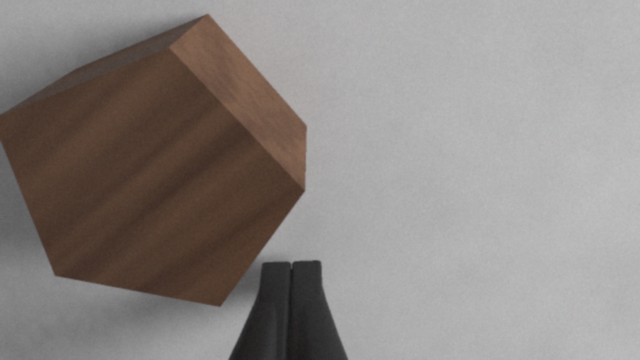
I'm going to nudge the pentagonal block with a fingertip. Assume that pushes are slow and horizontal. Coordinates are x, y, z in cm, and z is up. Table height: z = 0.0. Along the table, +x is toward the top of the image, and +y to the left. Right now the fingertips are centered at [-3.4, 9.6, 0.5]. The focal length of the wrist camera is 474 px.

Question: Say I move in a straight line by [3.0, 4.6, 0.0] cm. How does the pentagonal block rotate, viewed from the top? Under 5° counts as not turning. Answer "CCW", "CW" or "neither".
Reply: CW
